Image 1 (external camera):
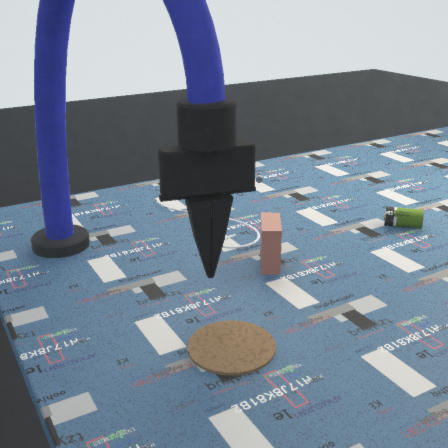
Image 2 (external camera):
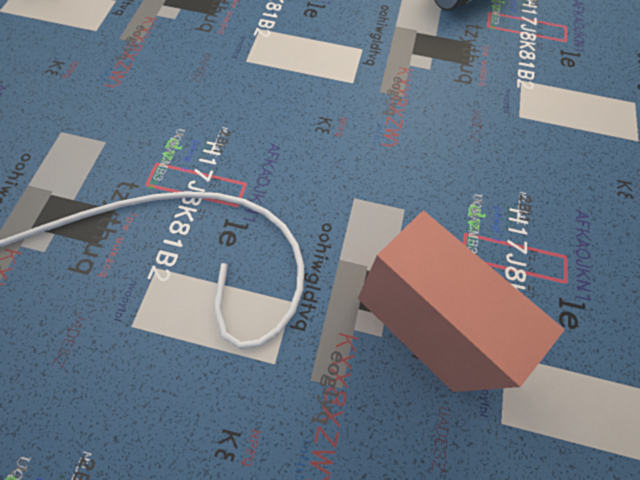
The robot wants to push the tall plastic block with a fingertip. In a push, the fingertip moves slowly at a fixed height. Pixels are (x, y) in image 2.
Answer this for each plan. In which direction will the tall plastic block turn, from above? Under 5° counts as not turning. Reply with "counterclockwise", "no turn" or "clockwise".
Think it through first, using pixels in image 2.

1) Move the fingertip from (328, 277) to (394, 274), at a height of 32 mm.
Center of mass: (439, 310)
Looking along the push, its line passes 19 mm left of the center of mass.
Pushing on the left turns it clockwise.
Answer: clockwise
